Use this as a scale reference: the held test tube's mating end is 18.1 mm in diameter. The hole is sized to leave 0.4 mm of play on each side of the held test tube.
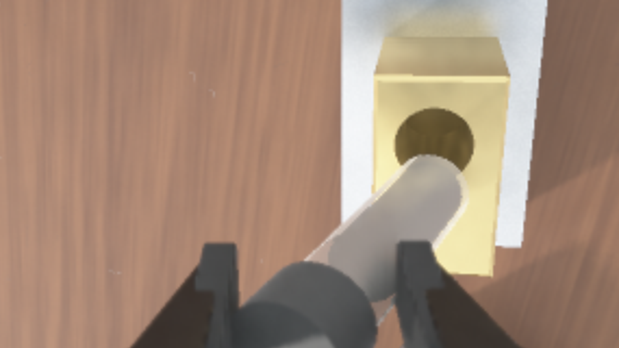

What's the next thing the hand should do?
Tilt the held test tube's rear end 18° right, pivoting on its tip. Shift the held test tube 9.1 mm towards the camera. Then push it straight in.

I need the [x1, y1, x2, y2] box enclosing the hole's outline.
[394, 108, 474, 182]

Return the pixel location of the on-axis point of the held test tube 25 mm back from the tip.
(394, 232)

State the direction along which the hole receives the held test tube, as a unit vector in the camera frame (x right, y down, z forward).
[0.18, -0.42, 0.89]

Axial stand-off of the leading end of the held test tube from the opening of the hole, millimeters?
5.2 mm

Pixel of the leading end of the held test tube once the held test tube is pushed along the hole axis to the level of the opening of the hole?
(432, 180)

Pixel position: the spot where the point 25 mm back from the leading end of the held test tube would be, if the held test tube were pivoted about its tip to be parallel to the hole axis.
(432, 236)

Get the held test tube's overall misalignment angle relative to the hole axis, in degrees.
18
